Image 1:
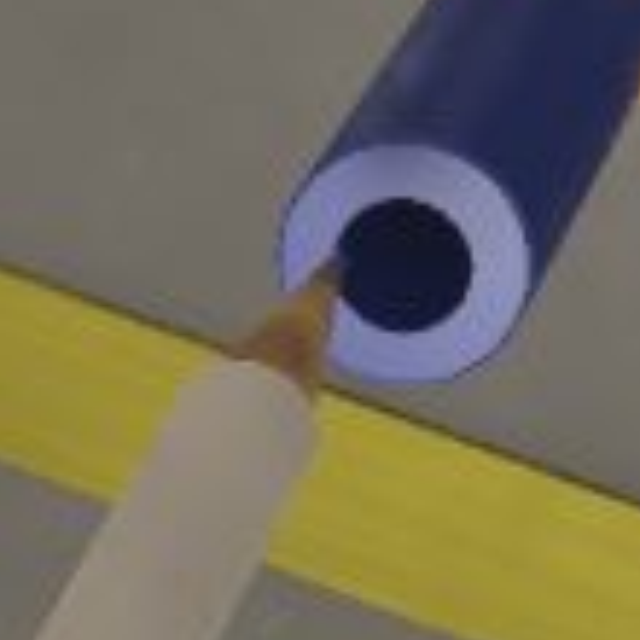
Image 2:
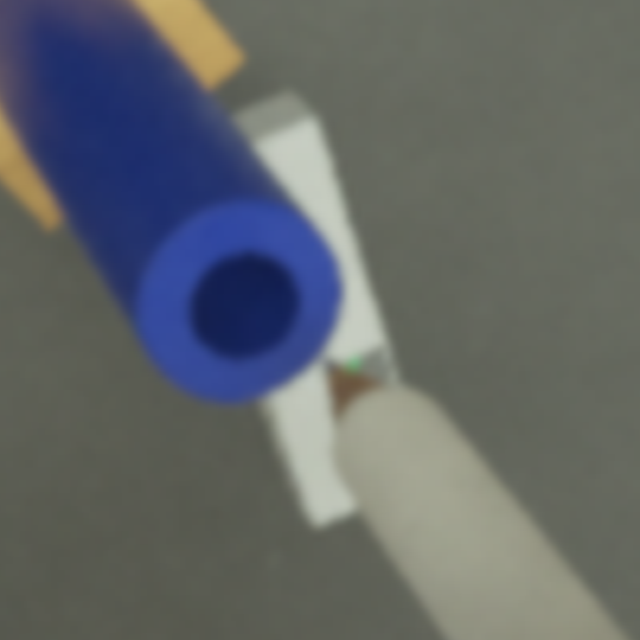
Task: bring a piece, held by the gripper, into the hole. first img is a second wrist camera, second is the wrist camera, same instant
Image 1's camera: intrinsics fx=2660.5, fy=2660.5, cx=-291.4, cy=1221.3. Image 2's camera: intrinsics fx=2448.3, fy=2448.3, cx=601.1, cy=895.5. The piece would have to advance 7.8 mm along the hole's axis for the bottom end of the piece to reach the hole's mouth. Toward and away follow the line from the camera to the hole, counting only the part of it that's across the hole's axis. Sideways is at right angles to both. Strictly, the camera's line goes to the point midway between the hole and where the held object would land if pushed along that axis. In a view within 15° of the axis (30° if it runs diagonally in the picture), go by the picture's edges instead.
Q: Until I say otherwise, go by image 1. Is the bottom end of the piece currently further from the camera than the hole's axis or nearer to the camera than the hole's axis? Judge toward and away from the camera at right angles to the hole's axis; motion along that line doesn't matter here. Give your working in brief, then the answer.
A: Image 1: leading end at (339, 257), hole at (401, 267)
Image 2: leading end at (327, 361), hole at (244, 306)
Let g be the gap along the axis, d the offset away from image 1's camera, and s the offset to the right in image 1
s ≈ -3.8 mm
In image 1 it looks 1.3 mm out along the axis: 0.48 g + 0.87 d + 0.02 s = 1.3
In image 2 it looks 7.1 mm out along the axis: 0.5 g - 0.83 d - 0.25 s = 7.1
Solving: g = 7.8 mm, d = -2.7 mm
So: nearer

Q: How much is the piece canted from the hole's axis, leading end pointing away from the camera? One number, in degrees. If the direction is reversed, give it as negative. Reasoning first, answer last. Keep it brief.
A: Leading end at (339, 257)
30 mm back along its center line: (177, 549)
If it were straight, that would be at (188, 495)
The difference has a component of 53.9 px further from the camera
At about 14.91 px/mm, that's 53.9 / 14.91 = 3.6 mm
Its rear end leans asin(3.6 / 30) = 7° that way, so its leading end points nearer to the camera
So: -7
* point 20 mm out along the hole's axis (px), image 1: (313, 414)
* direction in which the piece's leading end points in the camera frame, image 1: [0.43, -0.75, 0.50]
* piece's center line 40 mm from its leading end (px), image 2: (483, 571)
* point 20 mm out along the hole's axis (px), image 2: (325, 420)
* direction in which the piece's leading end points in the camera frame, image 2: [-0.34, -0.52, 0.78]
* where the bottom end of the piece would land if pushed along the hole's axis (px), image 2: (296, 319)
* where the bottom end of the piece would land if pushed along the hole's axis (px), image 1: (373, 203)

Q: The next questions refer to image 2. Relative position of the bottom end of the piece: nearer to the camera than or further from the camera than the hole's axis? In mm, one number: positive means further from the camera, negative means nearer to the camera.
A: 3.7
